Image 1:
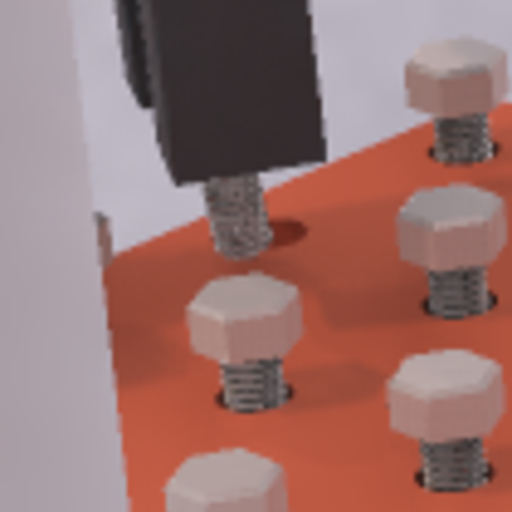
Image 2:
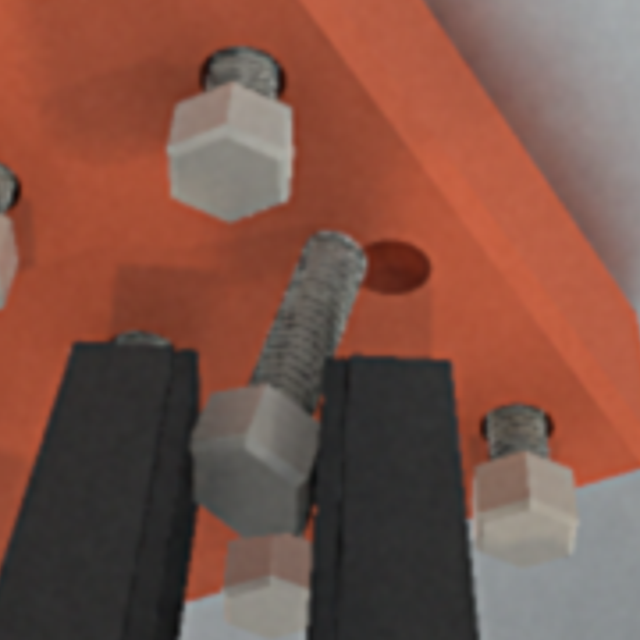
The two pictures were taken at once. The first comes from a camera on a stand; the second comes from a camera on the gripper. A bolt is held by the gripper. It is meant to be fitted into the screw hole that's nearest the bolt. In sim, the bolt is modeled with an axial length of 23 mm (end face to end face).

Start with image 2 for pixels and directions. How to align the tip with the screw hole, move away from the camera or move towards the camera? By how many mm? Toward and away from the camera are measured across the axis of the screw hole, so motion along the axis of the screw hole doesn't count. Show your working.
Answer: Image 2: tip at (336, 255), screw hole at (391, 268)
Image 1: tip at (243, 242), screw hole at (271, 233)
Let g be the gap along the axis, d the offset away from image 2's camera, and s the offset to the right in image 2
s ≈ -5.1 mm
In image 2 it looks -1.0 mm out along the axis: 0.79 g + 0.61 d + 0.01 s = -1.0
In image 1 it looks -2.8 mm across the axis (right is positive): 0.99 d - 0.15 s = -2.8
Solving: g = 1.6 mm, d = -3.6 mm
=> 3.6 mm away
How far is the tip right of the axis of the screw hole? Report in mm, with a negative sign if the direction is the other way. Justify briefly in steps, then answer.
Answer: Tip at (336, 255), screw hole at (391, 268)
Gap along the axis ≈ 1.6 mm
Pushed straight in, it lands at (337, 239)
Its miss has a component of 54.8 px left
Scale that way ≈ 10.78 px/mm
Offset = 54.8 / 10.78 = 5.1 mm
=> -5.1
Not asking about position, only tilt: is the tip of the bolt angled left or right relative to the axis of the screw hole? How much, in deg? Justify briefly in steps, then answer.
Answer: Tip at (336, 255)
20 mm back along its center line: (260, 452)
If it were straight, that would be at (325, 482)
The difference has a component of 65.3 px left
At about 13.03 px/mm, that's 65.3 / 13.03 = 5.0 mm
Its rear end leans asin(5.0 / 20) = 14° that way, so its tip points right
=> 14° right
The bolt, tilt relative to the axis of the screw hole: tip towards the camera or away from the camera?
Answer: Away
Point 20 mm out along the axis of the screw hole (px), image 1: (248, 44)
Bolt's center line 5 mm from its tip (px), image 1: (235, 203)
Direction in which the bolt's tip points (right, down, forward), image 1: [0.07, 0.67, 0.74]
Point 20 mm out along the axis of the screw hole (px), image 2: (390, 491)
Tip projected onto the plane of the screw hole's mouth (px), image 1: (245, 258)
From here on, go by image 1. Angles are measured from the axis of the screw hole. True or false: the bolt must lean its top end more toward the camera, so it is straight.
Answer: False
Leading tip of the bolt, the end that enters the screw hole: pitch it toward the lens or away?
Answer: Toward the lens
